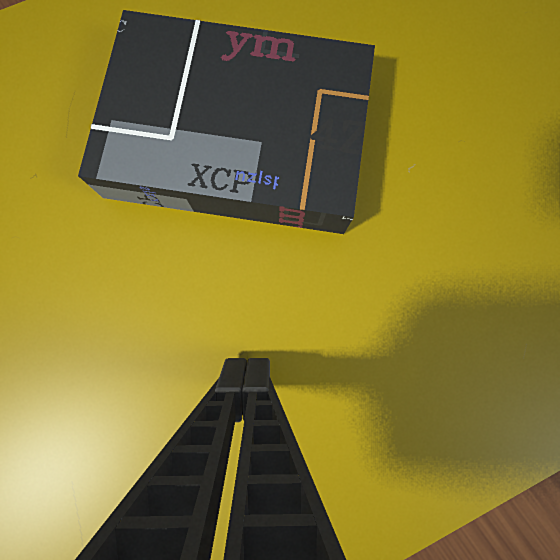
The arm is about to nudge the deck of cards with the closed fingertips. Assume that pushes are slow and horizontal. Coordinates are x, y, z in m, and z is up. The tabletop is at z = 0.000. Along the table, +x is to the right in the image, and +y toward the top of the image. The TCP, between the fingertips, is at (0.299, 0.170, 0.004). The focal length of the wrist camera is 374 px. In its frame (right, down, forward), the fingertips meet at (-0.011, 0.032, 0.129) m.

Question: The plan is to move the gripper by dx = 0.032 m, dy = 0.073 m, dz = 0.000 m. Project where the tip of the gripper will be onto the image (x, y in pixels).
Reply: (333, 174)

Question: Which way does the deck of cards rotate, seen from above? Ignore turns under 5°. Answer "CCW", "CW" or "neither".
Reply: CCW
